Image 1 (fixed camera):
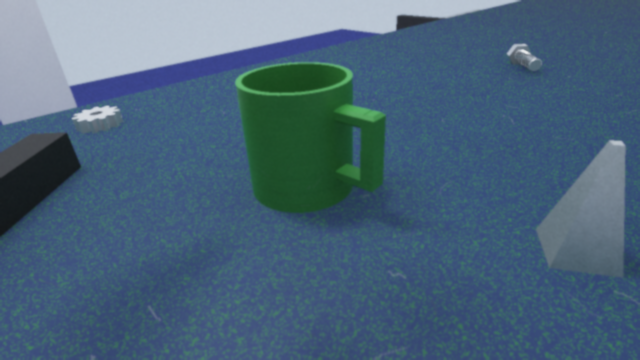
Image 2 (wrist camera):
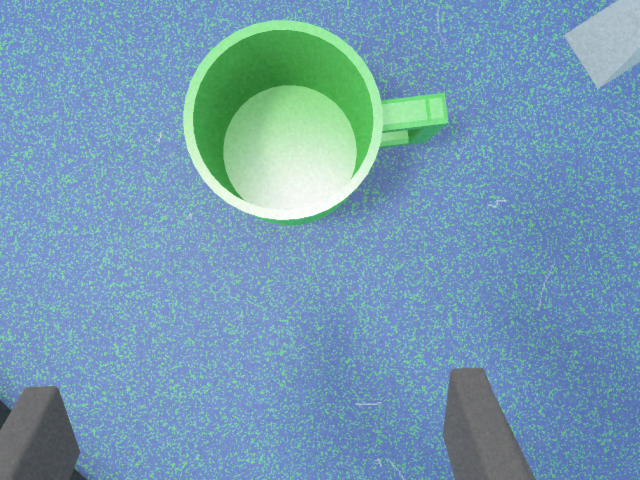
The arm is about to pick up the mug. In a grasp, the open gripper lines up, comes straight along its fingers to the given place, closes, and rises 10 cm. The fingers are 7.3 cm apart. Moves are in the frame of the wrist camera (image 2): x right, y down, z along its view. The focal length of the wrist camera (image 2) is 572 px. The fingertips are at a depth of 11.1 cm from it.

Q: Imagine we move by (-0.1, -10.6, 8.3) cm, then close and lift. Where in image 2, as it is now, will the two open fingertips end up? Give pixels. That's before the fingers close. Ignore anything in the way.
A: (174, 31) and (389, 24)

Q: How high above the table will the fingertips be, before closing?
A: 9.5 cm

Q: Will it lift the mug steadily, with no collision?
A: No

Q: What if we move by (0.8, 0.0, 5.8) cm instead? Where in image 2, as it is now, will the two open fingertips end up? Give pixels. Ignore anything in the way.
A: (182, 357) and (428, 347)

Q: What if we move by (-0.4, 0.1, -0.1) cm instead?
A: (49, 426) and (427, 409)

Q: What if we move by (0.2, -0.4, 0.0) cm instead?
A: (83, 397) and (457, 381)

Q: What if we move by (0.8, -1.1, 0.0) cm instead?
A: (113, 364) and (487, 349)

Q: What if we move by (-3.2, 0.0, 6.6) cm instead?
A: (60, 352) and (296, 342)

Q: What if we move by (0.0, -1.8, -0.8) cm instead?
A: (51, 333) and (455, 316)
